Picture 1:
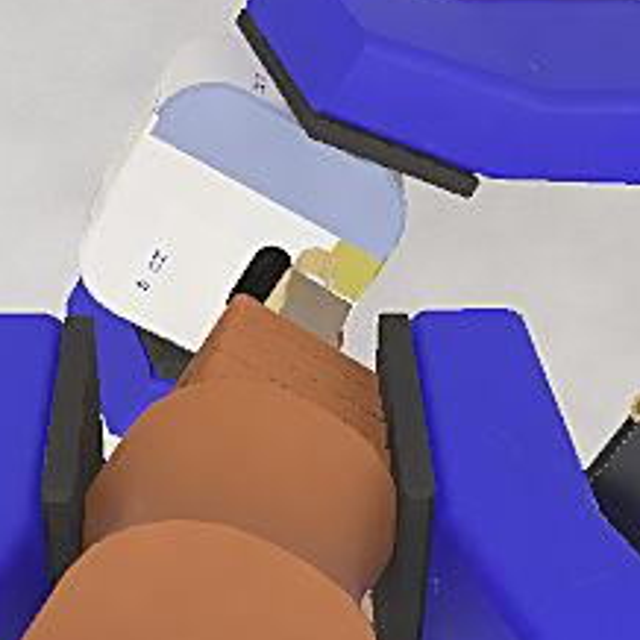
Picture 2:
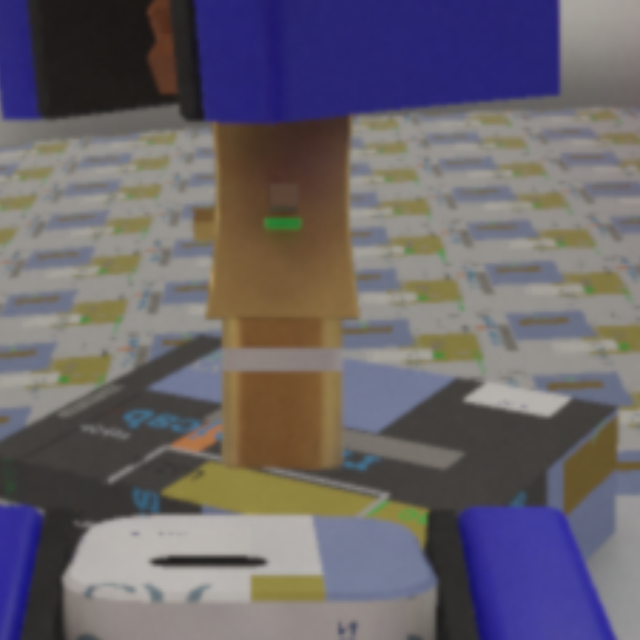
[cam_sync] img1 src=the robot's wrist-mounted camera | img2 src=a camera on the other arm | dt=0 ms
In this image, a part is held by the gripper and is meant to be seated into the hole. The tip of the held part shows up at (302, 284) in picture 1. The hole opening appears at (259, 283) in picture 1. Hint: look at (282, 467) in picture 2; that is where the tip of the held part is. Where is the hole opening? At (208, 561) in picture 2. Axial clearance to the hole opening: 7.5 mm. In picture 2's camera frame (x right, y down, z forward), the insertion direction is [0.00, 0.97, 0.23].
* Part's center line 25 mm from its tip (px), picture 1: (268, 407)
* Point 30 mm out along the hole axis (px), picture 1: (245, 444)
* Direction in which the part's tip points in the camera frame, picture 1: [0.15, -0.42, 0.89]
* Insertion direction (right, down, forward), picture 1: [0.06, -0.47, 0.88]
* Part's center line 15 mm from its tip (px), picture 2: (282, 262)
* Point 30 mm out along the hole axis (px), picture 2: (208, 159)
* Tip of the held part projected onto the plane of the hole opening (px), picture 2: (281, 567)
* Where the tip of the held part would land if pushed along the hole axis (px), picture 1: (303, 250)

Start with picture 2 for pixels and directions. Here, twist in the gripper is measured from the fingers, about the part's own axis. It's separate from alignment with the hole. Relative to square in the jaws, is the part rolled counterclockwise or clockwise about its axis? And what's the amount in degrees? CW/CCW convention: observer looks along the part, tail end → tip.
31° clockwise

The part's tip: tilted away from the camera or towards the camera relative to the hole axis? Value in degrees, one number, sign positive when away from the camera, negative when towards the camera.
-6

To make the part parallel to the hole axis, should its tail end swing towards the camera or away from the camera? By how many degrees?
6° towards

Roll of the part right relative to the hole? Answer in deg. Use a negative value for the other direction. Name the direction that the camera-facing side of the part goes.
0

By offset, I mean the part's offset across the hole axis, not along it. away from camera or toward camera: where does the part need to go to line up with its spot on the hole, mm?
away from camera, 1.9 mm
